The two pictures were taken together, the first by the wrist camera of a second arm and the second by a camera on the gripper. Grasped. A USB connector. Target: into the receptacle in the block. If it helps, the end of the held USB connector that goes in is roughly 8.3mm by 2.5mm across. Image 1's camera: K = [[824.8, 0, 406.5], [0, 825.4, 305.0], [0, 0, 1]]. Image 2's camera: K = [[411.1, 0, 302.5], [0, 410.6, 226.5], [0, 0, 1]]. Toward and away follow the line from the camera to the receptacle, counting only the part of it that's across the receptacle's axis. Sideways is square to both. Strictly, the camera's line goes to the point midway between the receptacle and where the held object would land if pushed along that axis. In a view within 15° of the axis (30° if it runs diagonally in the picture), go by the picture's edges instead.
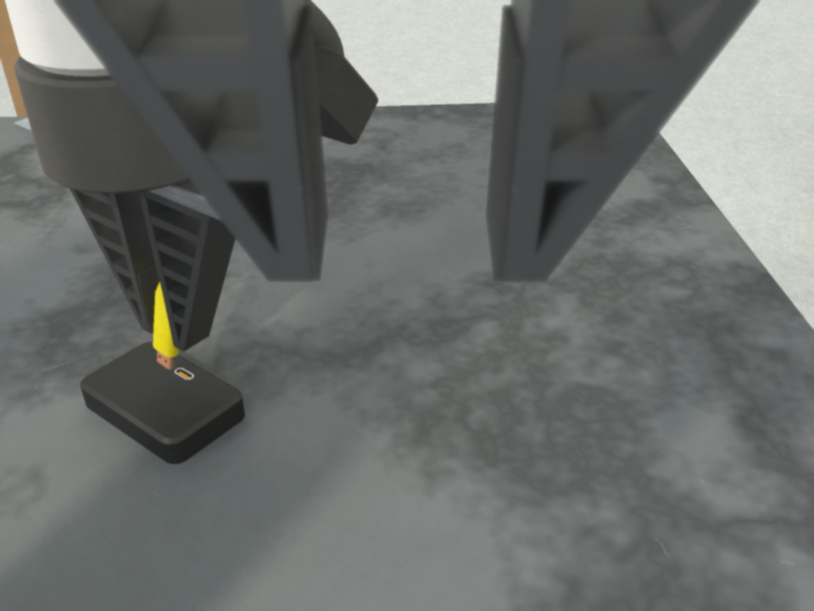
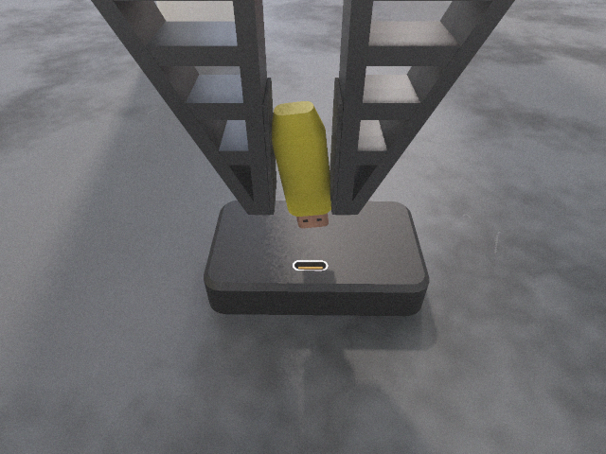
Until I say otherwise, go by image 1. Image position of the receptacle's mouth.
[184, 373]
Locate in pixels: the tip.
[165, 364]
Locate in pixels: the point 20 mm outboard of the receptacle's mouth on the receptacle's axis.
[175, 333]
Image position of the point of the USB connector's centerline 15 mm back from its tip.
[166, 332]
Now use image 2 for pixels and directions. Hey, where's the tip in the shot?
[313, 224]
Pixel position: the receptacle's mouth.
[310, 265]
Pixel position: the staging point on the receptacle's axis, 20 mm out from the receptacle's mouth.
[311, 208]
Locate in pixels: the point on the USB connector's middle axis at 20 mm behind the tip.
[304, 171]
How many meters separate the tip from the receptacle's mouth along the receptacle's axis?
0.009 m
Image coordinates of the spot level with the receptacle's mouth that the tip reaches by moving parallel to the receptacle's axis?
[313, 247]
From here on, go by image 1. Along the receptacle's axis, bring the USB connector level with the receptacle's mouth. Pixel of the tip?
[168, 381]
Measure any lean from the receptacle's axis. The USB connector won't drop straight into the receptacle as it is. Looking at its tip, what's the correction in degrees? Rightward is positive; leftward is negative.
+12.2°
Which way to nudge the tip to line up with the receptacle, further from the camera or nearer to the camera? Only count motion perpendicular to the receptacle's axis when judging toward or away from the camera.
Further
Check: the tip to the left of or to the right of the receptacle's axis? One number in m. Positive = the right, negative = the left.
-0.006
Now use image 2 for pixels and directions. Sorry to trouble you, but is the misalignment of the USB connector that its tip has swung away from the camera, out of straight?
Yes
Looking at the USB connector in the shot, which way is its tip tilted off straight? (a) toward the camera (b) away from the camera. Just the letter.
b
